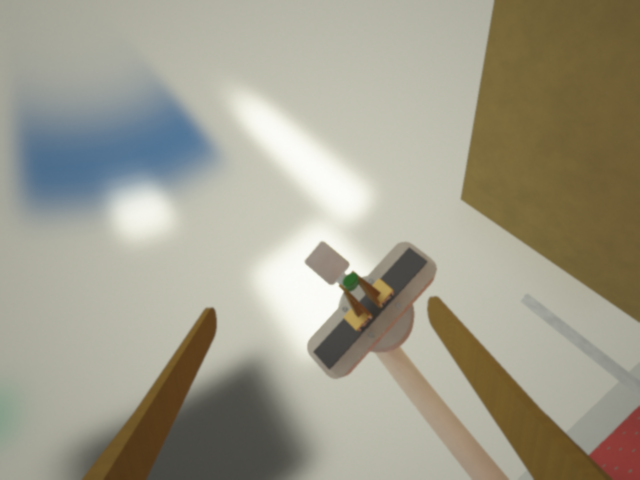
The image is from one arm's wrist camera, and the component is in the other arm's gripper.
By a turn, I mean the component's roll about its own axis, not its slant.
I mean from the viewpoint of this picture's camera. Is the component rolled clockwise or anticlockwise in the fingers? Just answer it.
clockwise

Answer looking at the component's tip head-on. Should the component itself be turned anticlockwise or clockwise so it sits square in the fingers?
anticlockwise

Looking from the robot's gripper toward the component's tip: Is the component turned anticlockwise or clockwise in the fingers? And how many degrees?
anticlockwise, 6 deg
